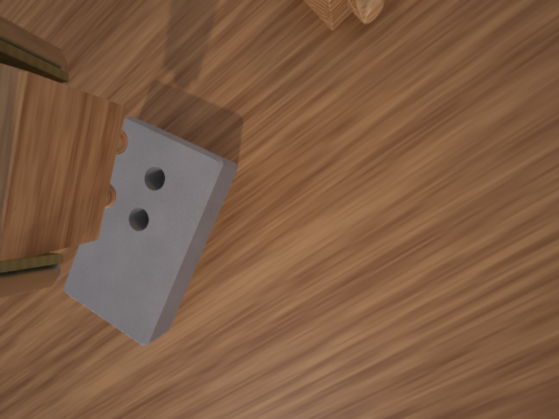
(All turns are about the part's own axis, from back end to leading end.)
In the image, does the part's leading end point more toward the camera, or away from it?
away

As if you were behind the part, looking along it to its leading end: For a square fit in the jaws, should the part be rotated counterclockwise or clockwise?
counterclockwise

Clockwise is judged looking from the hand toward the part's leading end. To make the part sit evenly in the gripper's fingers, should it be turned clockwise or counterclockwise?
counterclockwise

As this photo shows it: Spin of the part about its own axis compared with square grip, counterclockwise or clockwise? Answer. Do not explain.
clockwise

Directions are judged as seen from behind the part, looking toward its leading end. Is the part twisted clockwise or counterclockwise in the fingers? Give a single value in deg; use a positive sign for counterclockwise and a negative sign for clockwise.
-16
